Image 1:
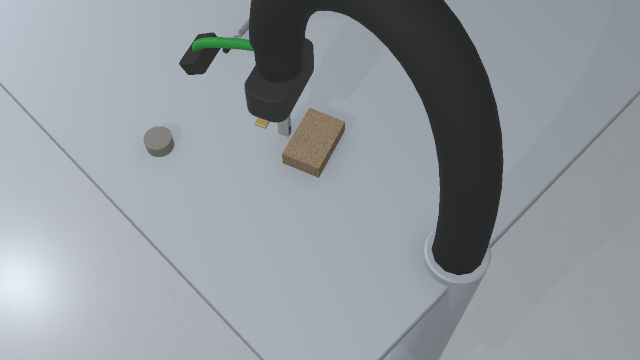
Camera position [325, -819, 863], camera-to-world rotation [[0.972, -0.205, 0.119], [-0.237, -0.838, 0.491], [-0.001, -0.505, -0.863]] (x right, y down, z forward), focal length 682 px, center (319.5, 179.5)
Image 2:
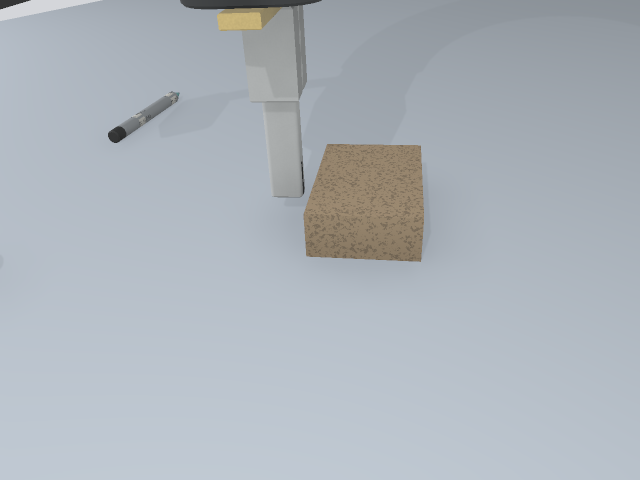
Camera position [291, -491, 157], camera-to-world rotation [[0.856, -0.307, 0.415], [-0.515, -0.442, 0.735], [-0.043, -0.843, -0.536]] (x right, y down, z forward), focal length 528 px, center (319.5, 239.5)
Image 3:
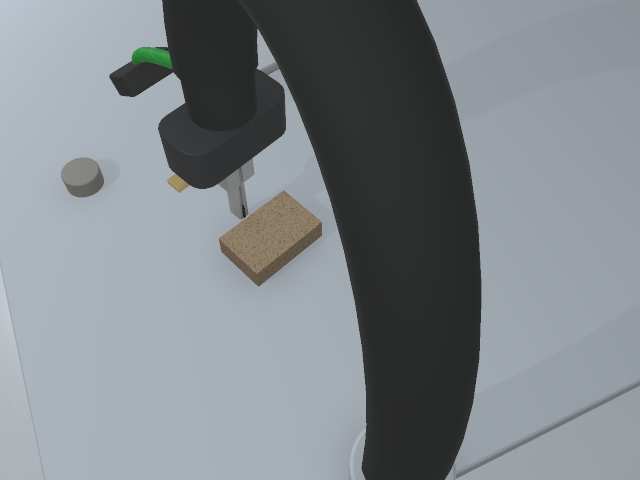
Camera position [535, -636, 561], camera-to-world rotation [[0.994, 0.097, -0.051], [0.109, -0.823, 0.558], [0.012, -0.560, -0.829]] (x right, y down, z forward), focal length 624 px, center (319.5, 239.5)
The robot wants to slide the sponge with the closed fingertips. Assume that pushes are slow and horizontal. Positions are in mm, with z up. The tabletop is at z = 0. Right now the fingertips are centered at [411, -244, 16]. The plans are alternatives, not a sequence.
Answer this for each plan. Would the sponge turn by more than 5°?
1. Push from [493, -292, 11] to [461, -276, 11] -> No
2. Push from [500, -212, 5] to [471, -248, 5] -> No
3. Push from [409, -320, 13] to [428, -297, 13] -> No
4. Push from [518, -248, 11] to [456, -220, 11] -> Yes
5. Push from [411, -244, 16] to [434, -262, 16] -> No
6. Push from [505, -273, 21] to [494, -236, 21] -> Yes
